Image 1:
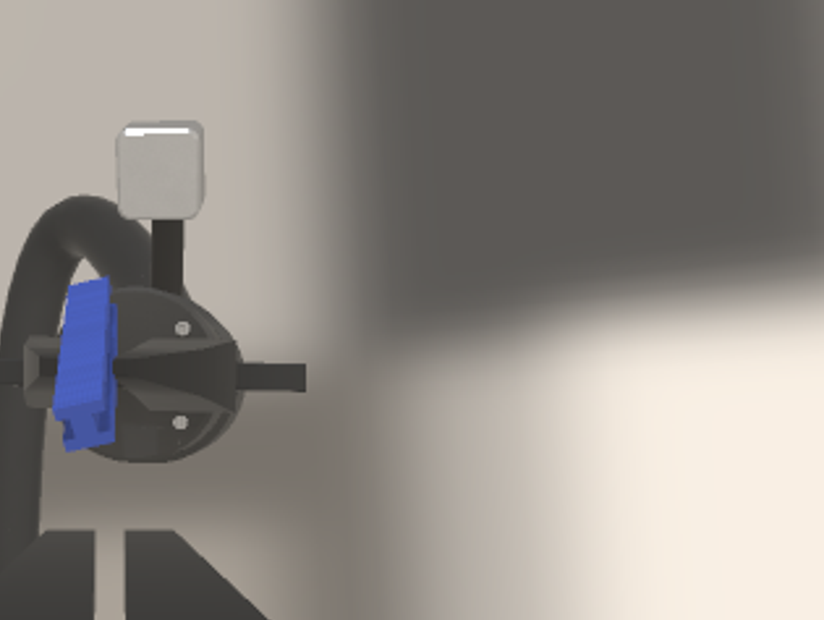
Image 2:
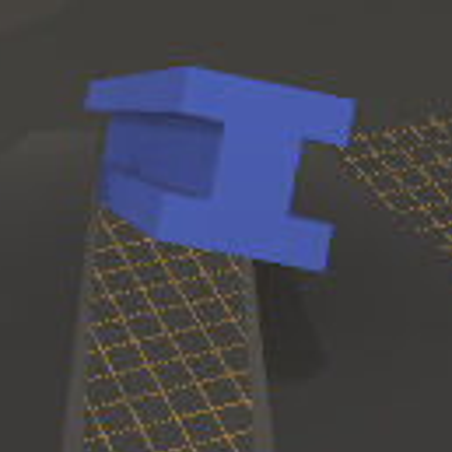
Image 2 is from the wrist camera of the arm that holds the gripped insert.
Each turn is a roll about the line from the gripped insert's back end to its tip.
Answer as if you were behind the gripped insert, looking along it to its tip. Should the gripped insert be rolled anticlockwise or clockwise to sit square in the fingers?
anticlockwise

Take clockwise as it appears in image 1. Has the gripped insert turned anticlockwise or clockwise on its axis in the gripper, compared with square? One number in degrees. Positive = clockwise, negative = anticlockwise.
-11

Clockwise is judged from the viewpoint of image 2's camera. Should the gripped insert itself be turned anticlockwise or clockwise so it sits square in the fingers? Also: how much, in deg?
anticlockwise, 11°

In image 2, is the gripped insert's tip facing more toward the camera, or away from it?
away
